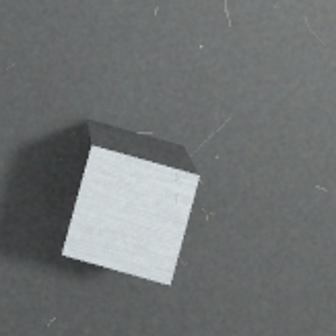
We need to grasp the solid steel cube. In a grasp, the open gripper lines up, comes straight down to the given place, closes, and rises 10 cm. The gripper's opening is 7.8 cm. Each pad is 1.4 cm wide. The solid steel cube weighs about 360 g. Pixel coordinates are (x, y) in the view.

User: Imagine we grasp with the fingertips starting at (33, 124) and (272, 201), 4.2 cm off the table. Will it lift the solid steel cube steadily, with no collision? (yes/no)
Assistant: no
